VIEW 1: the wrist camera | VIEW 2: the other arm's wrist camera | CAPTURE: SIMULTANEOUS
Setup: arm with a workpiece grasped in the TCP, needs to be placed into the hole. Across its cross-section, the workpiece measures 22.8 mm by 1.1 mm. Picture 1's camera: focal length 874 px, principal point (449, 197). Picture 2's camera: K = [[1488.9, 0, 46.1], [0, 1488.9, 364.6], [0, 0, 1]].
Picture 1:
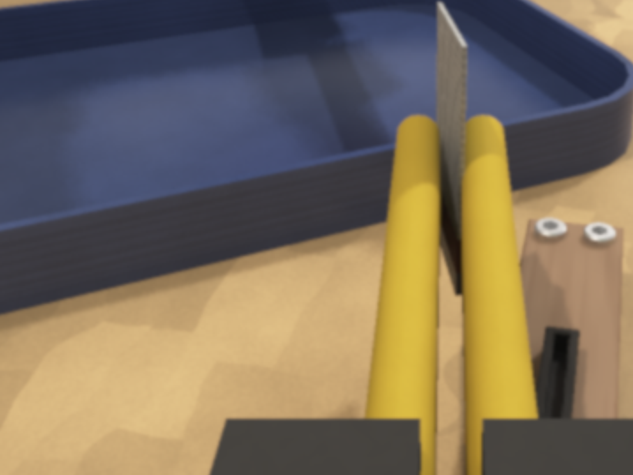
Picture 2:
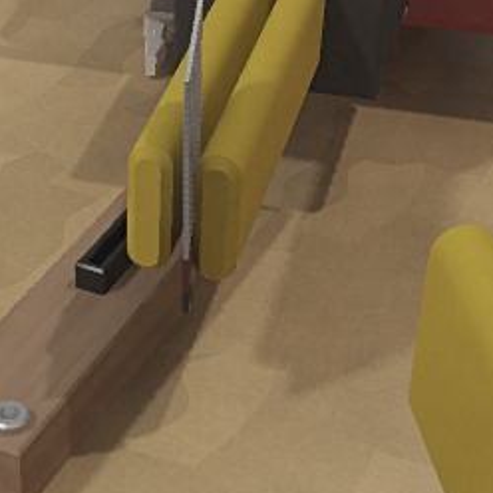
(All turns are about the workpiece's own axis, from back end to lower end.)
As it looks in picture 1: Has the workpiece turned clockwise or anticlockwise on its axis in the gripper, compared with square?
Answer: anticlockwise

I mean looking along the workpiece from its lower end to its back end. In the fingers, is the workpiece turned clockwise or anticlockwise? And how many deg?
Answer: clockwise, 9.3 deg

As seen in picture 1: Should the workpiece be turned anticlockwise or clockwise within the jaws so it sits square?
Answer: clockwise

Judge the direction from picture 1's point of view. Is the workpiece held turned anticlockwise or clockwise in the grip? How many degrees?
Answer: anticlockwise, 9.3 deg
